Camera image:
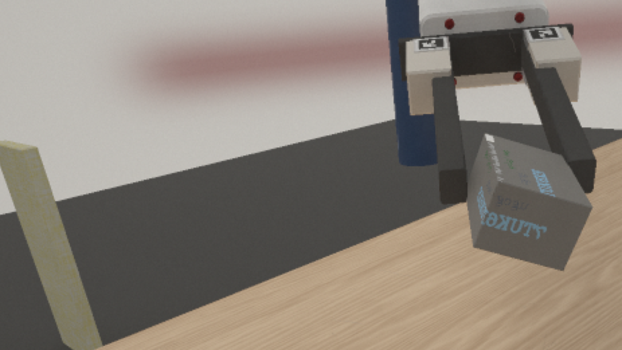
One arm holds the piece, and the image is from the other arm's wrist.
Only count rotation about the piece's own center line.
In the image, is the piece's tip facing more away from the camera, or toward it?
toward
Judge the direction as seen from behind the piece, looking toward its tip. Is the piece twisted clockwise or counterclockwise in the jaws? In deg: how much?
21 degrees counterclockwise
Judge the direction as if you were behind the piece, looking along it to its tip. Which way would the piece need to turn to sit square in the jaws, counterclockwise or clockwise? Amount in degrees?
21 degrees clockwise
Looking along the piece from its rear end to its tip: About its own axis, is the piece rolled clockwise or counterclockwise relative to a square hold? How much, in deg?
21 degrees counterclockwise
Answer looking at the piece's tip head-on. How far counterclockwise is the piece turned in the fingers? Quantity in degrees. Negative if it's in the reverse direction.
-21
